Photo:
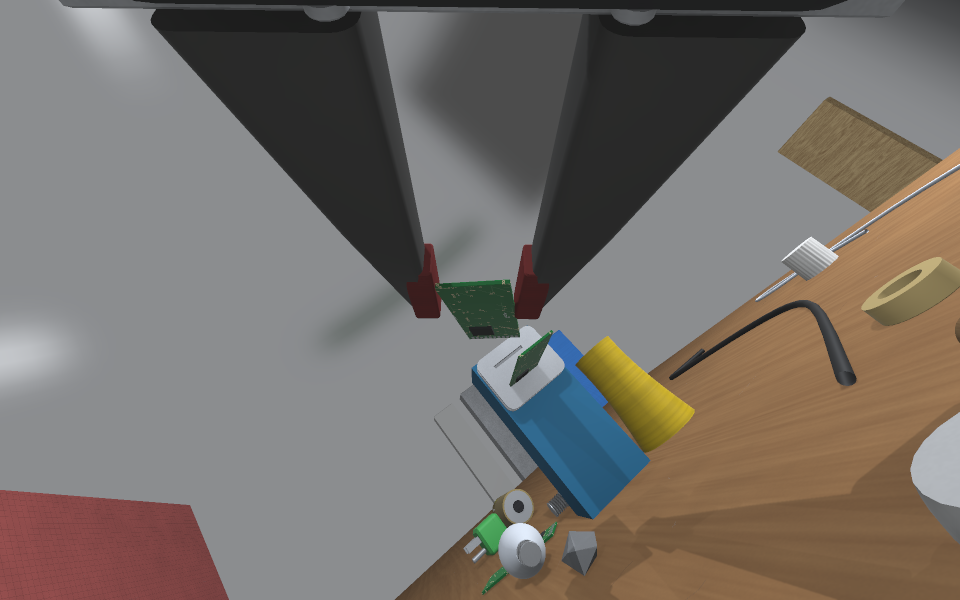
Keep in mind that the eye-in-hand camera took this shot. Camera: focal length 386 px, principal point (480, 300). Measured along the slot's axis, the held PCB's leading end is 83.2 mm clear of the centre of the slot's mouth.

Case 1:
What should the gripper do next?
Tilt the held PCB's back end 7° right and 8° farther from the camera, pivoting on its tip. Turn it 39° counterclockwise, as seen from its back end. Move the held PCB 9.4 mm right and 19.5 mm farther from the camera. Then push it straight in.
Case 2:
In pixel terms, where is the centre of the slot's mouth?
(508, 356)
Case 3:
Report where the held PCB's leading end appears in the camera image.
(494, 336)
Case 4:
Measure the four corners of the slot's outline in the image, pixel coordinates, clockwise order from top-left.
(493, 366), (520, 345), (522, 347), (495, 368)
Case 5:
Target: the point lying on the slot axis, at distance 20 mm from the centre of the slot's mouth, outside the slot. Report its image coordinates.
(510, 346)
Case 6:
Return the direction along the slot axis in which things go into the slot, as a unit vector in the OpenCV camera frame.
[-0.01, 0.44, 0.90]
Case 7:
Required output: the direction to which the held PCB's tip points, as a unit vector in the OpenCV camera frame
[0.14, 0.33, 0.93]
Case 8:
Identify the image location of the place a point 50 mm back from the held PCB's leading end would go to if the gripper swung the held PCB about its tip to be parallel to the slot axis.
(500, 285)
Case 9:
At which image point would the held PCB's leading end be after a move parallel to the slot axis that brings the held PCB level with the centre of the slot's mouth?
(489, 381)
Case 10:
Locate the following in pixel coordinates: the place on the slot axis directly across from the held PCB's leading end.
(521, 303)
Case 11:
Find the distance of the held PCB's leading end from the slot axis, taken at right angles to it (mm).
21.7 mm
